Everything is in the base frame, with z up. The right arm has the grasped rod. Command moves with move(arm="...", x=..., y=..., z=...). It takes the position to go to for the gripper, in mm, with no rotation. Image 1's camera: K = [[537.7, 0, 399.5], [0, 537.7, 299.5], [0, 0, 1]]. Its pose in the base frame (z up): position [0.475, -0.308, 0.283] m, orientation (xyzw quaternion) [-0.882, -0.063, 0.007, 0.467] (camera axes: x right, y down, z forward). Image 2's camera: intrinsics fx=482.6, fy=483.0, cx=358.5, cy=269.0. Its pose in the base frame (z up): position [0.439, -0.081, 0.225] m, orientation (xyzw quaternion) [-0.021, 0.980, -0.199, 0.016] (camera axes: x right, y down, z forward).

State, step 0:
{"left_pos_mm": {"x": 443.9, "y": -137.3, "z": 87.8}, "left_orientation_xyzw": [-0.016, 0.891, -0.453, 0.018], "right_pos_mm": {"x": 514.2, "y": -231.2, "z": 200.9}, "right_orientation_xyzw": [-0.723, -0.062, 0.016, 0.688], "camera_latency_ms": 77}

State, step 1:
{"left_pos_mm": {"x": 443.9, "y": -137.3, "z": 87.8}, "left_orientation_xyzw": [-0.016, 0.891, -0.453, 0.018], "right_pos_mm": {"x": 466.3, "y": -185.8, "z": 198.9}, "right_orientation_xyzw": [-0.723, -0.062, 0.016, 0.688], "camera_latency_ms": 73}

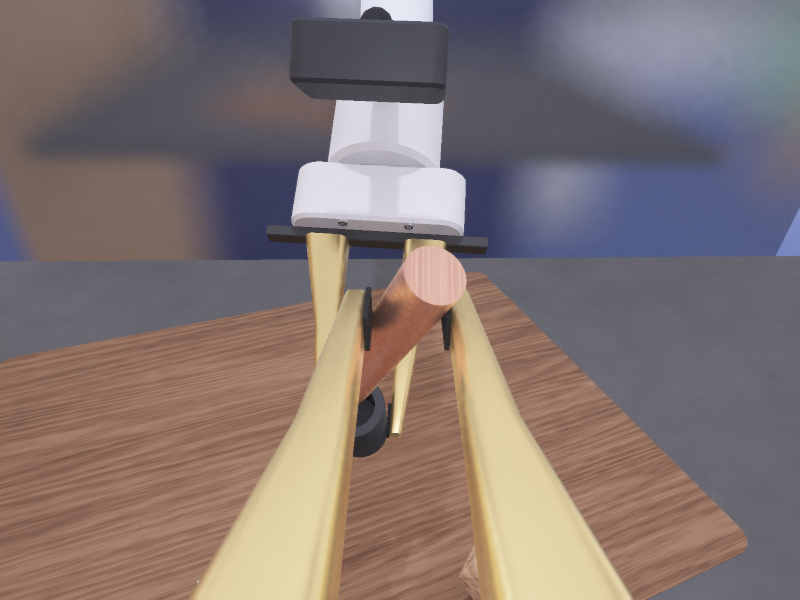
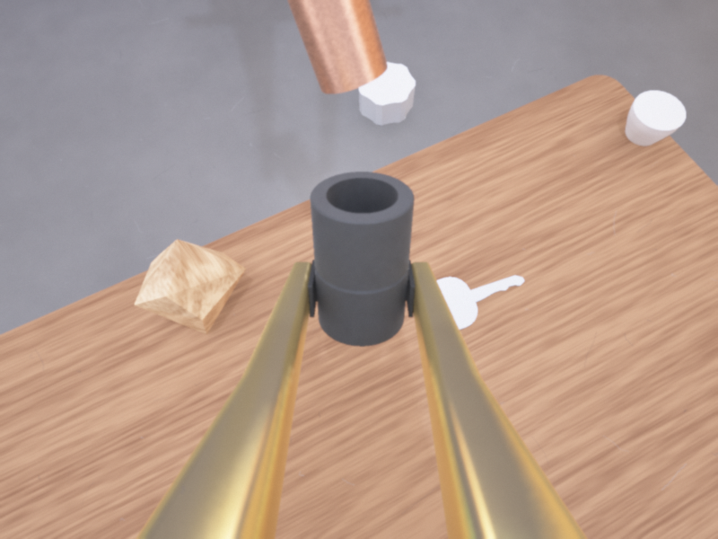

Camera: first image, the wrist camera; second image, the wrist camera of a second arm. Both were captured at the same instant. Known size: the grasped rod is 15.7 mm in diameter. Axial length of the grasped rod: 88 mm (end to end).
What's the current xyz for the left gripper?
{"x": 443.9, "y": -137.3, "z": 87.8}
